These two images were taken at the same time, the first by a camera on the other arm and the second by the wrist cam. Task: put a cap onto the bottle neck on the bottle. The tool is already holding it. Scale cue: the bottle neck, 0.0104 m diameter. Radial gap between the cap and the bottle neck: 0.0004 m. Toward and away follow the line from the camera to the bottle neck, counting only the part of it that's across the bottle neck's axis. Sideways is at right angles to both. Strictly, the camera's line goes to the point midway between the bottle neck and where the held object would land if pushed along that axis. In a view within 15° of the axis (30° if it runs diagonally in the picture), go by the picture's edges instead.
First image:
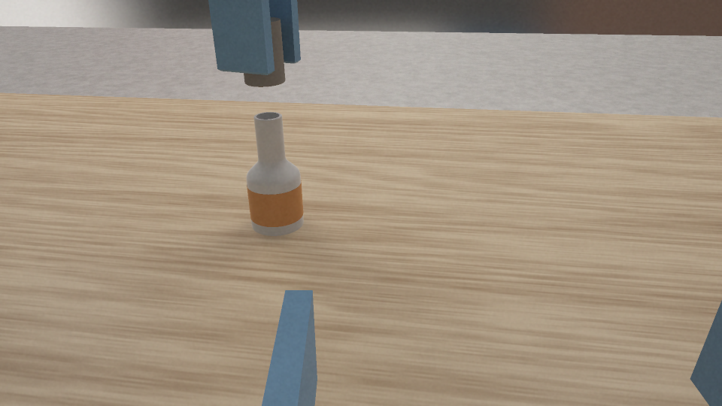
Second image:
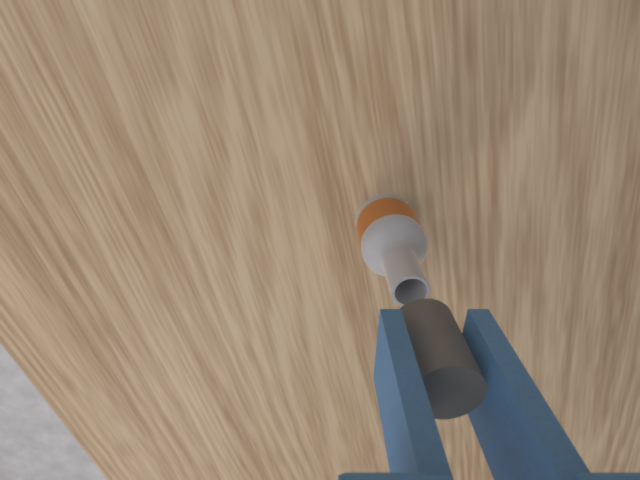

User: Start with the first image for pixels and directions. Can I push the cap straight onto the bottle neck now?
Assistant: Yes. It's lined up and straight, so push it straight on.
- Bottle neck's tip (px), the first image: x=267, y=115
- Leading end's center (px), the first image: x=265, y=82
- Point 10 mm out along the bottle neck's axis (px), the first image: x=265, y=89
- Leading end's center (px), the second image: x=421, y=322
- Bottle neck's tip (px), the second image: x=410, y=292
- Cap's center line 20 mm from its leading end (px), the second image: x=446, y=388
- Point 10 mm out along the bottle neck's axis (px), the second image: x=419, y=315
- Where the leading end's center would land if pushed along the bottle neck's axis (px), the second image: x=410, y=291
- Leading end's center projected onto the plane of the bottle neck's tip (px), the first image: x=268, y=115

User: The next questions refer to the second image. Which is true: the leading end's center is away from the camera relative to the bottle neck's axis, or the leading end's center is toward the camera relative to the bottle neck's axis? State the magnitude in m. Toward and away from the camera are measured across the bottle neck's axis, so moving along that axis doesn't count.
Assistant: Toward, 0.0002 m
